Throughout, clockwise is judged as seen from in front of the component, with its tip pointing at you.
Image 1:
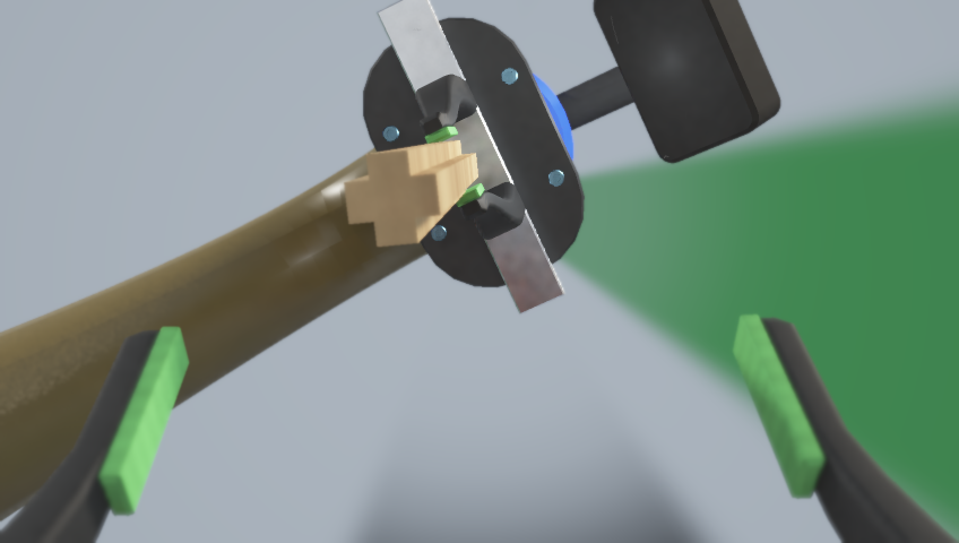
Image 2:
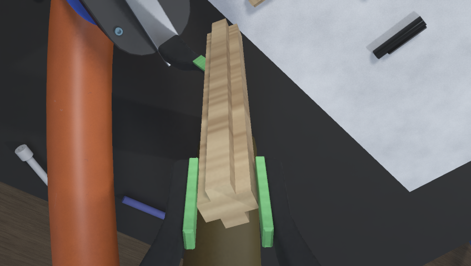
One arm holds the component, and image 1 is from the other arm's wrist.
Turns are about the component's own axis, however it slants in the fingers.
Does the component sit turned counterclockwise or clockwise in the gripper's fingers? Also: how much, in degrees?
clockwise, 20 degrees
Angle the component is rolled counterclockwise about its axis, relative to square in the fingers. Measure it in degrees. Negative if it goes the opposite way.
-20
